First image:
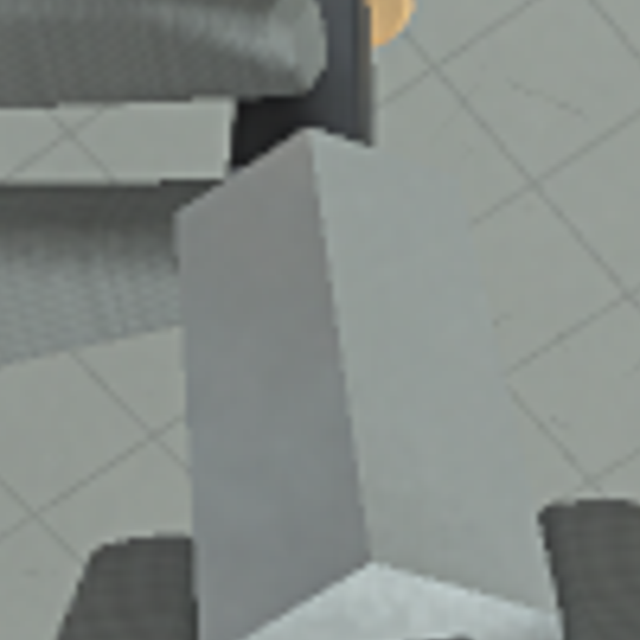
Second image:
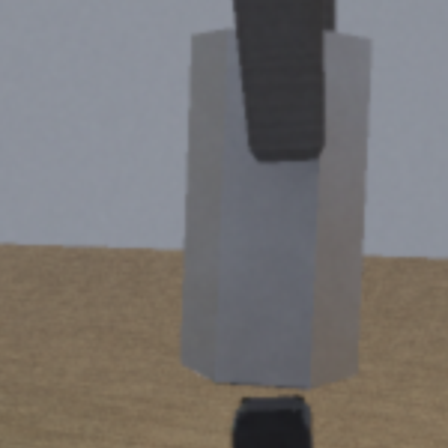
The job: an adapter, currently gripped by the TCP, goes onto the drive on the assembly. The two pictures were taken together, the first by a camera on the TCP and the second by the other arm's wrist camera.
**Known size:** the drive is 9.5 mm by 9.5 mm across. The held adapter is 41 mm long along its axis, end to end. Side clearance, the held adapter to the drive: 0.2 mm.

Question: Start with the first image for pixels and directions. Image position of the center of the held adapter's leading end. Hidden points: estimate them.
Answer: (324, 258)
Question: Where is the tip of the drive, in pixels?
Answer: (303, 235)
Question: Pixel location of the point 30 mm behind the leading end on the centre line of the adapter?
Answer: (369, 574)
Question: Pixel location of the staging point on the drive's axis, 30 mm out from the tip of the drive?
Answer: (298, 501)
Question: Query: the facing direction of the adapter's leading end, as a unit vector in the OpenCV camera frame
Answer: [-0.08, -0.48, 0.87]
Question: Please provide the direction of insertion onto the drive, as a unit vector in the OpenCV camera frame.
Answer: [0.00, -0.40, 0.92]
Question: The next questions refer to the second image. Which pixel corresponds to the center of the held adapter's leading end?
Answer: (267, 371)
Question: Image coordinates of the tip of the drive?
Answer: (270, 403)
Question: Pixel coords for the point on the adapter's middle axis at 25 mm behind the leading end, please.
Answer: (275, 166)
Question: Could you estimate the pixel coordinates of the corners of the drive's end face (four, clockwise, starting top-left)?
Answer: (240, 395), (302, 392), (302, 411), (237, 414)
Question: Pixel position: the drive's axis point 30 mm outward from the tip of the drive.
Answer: (253, 157)
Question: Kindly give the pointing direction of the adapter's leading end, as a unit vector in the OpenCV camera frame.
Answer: [-0.03, 1.00, 0.06]
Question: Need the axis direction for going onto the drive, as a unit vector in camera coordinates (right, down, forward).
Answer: [0.08, 0.99, 0.12]
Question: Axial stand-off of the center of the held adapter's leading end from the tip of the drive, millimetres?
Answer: 3.6 mm
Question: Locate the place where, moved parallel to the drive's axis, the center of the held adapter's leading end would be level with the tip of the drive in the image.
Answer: (269, 399)
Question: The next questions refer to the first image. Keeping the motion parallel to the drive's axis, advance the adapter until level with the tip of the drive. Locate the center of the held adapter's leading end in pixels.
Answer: (324, 230)
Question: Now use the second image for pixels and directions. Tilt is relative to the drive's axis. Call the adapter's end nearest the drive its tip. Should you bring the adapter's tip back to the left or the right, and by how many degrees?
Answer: The right, 6°
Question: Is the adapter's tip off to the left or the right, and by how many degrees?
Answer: The left, 6°
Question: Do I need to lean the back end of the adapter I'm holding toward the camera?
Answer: Yes.
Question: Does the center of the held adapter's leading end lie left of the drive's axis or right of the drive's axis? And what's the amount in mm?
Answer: left, 0.1 mm
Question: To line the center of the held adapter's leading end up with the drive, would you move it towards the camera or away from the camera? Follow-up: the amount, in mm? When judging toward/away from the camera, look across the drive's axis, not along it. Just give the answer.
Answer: towards, 1.5 mm
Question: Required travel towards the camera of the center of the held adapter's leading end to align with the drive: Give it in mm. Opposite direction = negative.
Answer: 1.5
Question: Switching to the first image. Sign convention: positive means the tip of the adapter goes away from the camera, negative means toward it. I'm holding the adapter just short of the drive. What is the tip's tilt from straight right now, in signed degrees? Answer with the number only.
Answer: -5
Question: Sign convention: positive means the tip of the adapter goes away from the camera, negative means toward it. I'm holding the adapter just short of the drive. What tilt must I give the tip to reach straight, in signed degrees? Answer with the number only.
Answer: 5
